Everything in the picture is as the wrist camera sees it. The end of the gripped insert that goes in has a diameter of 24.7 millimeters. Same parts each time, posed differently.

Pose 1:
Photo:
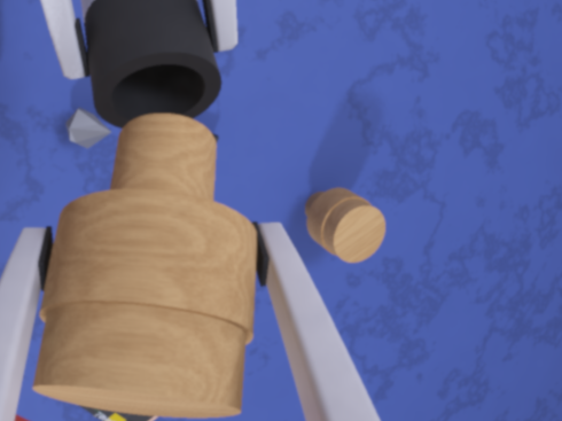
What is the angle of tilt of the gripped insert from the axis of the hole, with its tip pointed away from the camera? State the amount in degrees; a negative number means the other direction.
3

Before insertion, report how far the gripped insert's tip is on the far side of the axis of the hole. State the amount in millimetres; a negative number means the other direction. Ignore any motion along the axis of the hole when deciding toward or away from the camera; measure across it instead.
3.4
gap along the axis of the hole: 11.9 mm

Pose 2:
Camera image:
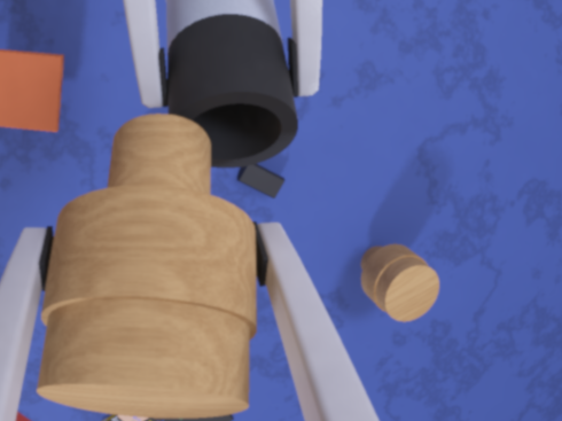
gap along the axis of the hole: 2.6 mm

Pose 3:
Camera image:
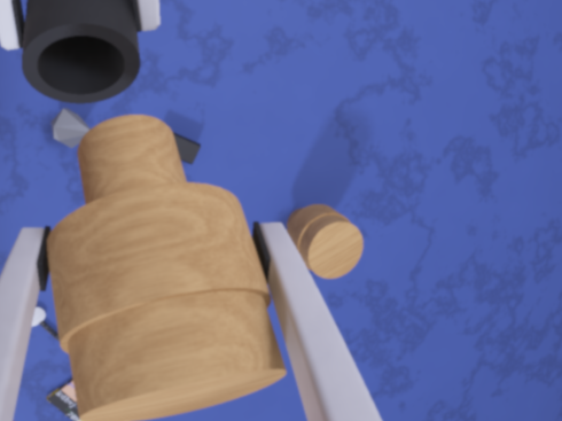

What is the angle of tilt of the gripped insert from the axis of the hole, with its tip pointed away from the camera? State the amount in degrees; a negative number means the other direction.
0

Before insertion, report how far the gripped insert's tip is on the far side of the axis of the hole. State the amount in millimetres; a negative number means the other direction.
-0.4
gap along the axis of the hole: 27.1 mm

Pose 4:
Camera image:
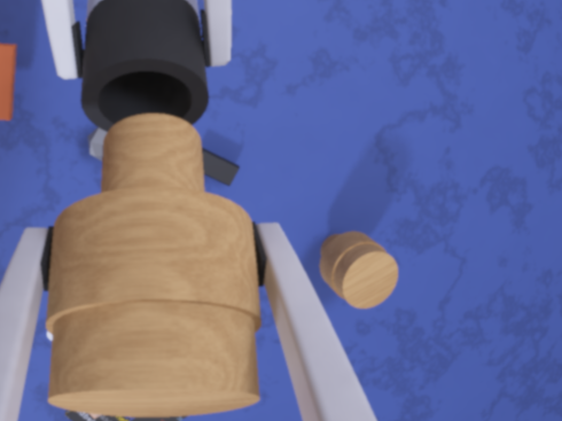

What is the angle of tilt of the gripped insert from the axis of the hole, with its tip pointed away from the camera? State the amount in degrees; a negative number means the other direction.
-1

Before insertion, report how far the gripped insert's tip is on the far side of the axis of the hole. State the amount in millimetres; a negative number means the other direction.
1.8
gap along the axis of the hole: 11.2 mm

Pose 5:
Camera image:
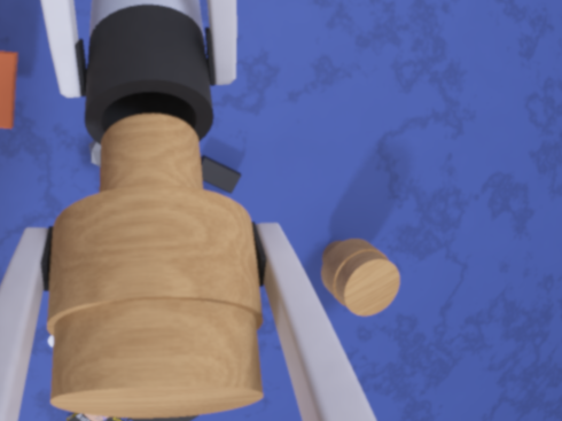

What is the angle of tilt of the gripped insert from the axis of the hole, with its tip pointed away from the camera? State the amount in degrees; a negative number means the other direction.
0

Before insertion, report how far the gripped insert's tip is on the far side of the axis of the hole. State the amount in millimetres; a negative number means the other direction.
0.0
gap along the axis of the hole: 6.3 mm

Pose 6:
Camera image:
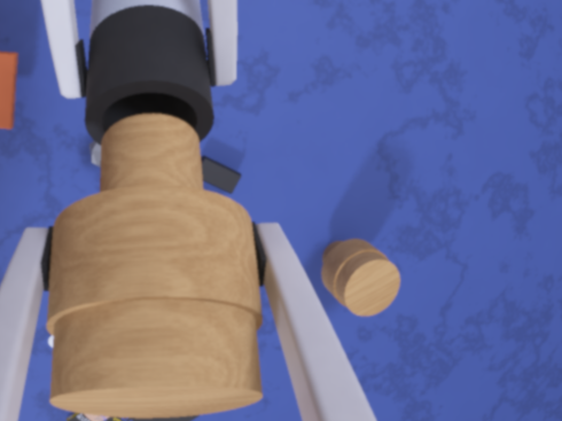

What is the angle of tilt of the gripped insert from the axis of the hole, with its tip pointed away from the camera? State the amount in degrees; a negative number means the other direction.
0

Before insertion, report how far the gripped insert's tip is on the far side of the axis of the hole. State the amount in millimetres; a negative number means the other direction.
0.0
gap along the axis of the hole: 6.0 mm

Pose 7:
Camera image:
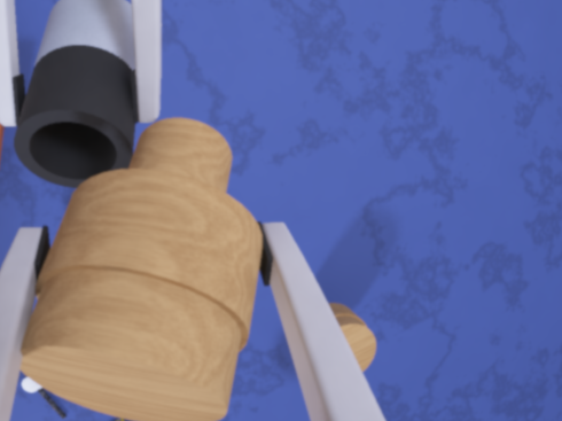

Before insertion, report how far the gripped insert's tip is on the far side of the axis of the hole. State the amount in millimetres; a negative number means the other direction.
-12.2
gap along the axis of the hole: 5.9 mm

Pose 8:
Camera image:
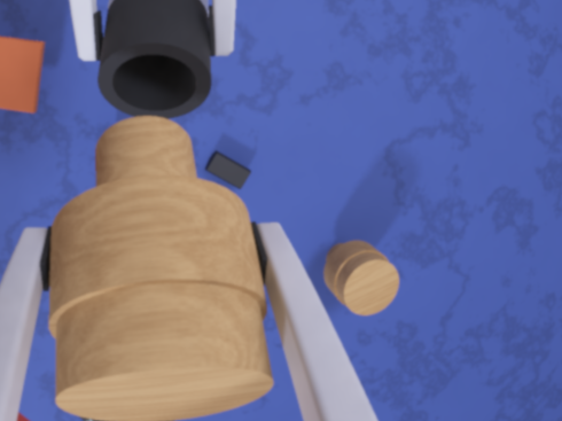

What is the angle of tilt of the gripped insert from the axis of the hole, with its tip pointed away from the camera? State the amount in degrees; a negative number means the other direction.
4

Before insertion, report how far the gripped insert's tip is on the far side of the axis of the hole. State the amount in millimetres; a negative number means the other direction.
-6.0
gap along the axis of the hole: 27.2 mm
